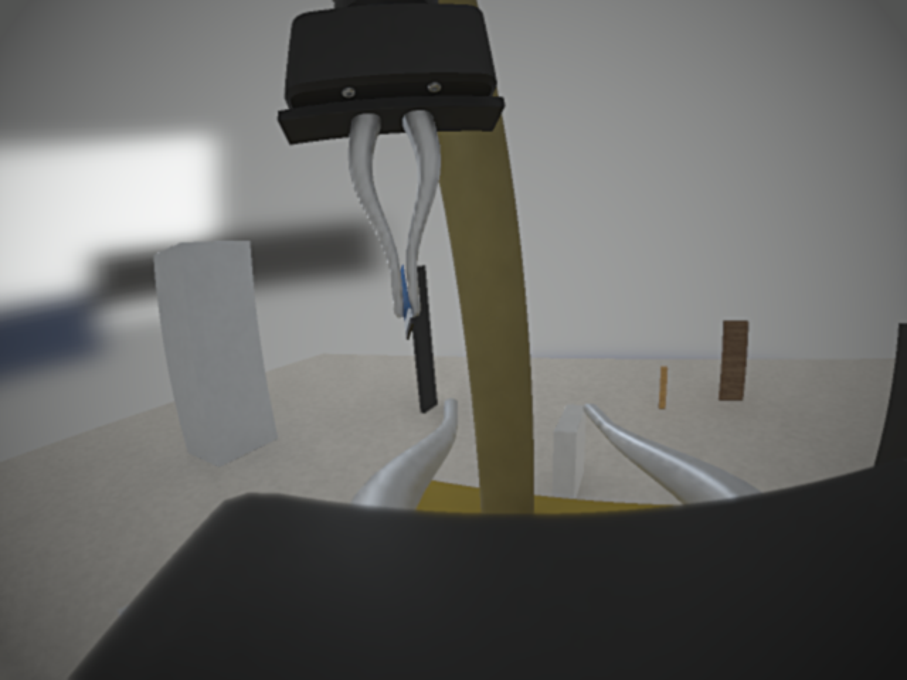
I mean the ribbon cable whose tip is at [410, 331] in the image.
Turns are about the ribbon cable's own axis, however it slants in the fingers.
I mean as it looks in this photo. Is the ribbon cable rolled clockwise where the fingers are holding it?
Yes
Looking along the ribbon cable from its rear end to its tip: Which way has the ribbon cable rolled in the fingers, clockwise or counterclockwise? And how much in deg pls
17° counterclockwise
